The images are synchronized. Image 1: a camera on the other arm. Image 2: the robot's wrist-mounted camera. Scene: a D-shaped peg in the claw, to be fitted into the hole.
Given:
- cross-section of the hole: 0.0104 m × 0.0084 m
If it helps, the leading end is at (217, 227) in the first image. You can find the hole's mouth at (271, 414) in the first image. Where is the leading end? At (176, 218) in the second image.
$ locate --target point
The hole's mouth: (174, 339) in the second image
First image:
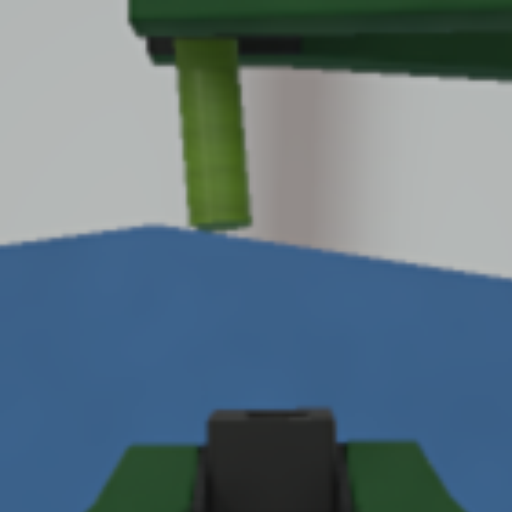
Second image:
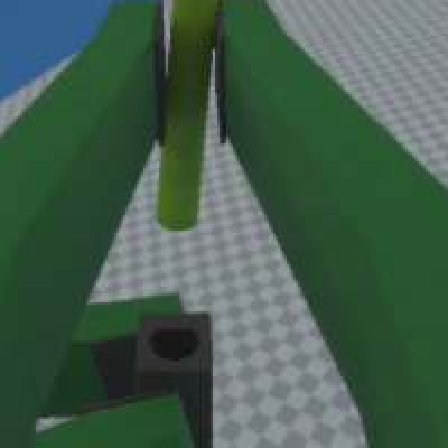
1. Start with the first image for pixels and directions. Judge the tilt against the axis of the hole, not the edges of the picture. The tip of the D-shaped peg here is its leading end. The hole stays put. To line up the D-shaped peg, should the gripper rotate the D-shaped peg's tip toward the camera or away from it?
Rotate the tip 5° away from the camera.

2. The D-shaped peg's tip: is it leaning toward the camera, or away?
toward

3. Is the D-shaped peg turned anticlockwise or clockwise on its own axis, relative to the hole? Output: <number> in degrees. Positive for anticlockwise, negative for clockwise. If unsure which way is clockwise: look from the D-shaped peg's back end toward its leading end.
-14

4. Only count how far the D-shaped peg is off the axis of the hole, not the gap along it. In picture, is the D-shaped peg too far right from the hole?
No

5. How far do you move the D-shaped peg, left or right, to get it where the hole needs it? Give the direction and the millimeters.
6.5 mm right
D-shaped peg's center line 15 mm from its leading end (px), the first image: (207, 112)
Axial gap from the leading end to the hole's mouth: 24.3 mm
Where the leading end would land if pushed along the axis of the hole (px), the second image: (177, 316)
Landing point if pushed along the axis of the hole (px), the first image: (221, 415)

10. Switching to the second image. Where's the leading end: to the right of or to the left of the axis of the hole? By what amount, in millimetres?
0.7 mm right

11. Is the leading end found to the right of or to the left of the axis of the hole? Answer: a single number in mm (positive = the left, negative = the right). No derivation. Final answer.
-0.7

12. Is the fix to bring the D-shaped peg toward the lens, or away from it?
Toward the lens, 6.5 mm.

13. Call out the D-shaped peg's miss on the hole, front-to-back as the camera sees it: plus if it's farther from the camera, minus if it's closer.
+6.5 mm
